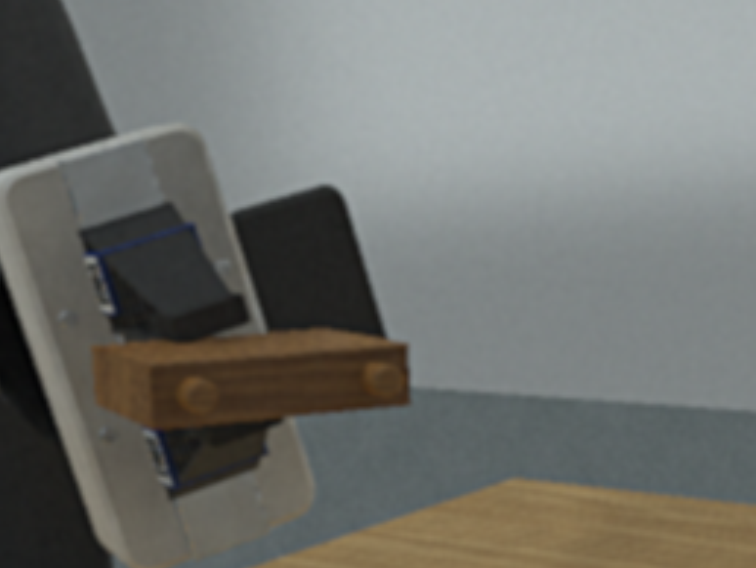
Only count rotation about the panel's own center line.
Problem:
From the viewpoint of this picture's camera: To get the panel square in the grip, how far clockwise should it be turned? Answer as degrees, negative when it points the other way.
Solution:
-15
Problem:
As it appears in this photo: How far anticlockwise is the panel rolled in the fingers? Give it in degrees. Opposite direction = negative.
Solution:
-15
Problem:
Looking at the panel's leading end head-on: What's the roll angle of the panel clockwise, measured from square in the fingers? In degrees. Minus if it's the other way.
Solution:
15
